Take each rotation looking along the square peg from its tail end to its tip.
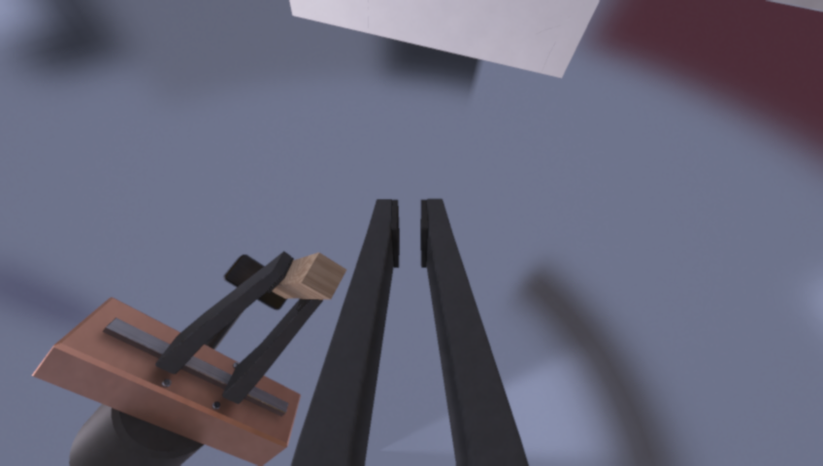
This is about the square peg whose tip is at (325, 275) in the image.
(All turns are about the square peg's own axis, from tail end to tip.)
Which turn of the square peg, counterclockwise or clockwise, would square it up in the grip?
counterclockwise
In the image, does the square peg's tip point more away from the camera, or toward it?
toward
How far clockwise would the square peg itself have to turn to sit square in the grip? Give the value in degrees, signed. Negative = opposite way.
-4
